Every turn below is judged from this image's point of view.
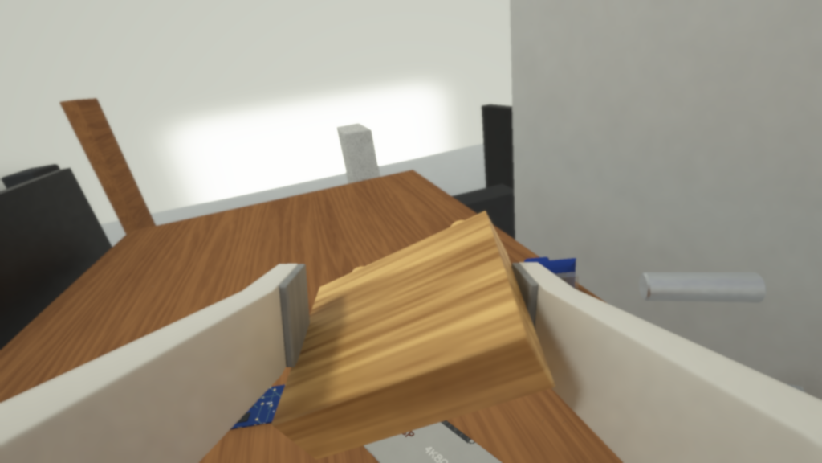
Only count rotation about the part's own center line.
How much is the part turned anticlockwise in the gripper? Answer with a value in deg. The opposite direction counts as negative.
29
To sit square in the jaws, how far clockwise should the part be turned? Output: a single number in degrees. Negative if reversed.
29
